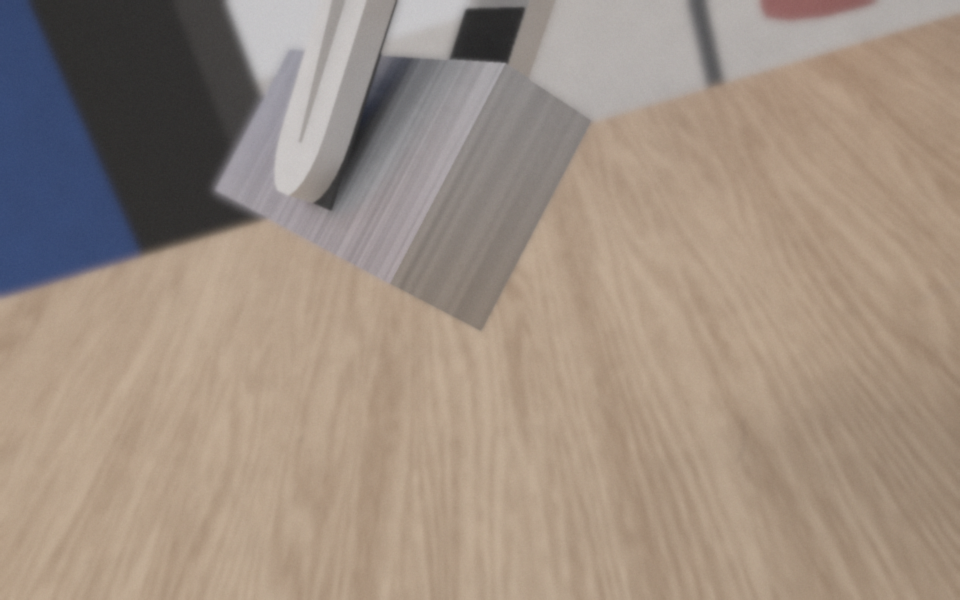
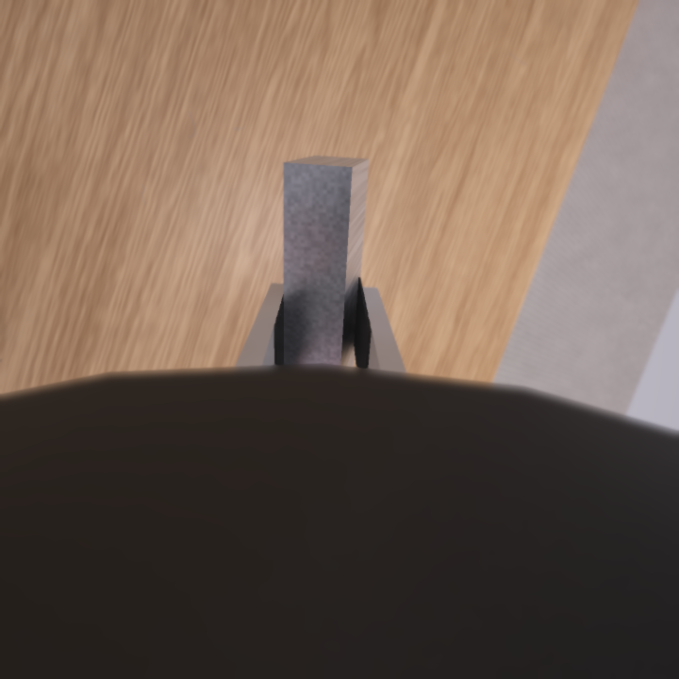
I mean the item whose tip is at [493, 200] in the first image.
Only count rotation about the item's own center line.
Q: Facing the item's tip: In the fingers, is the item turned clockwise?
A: yes
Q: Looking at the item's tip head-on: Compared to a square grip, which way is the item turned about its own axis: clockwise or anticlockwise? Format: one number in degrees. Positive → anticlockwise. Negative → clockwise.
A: -11
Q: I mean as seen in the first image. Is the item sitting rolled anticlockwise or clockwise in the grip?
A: clockwise
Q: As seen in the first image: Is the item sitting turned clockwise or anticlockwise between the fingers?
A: clockwise
